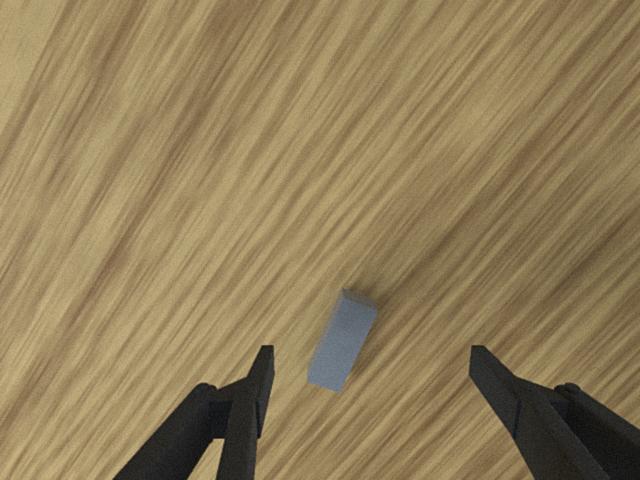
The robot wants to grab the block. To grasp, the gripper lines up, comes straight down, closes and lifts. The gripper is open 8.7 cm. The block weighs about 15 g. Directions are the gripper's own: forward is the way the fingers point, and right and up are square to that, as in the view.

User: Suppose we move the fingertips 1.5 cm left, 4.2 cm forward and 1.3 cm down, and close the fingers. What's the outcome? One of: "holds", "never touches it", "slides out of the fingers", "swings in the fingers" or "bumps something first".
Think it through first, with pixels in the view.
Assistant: Open fingertips: (258, 339) and (410, 339)
Their height above the table: 0.7 cm
Way in: clear.
The fingers overlap it by 0.8 cm from their tips.
Width at the pads: 2.5 cm
Once gripped, the pads press on it head-on.
Weight: about 15 g
Center of mass: (340, 340), 0.0 cm horizontally from the middle of where it's gripped
The pads can hold that.
Answer: holds

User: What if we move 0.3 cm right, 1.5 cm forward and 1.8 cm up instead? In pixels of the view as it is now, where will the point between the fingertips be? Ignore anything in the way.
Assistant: (374, 309)

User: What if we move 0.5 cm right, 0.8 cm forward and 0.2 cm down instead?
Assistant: (380, 353)

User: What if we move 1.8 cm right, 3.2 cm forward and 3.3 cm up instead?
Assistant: (400, 266)

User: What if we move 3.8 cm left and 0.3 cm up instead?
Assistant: (285, 354)

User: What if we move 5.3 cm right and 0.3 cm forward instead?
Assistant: (488, 356)

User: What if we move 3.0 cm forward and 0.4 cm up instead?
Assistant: (363, 321)
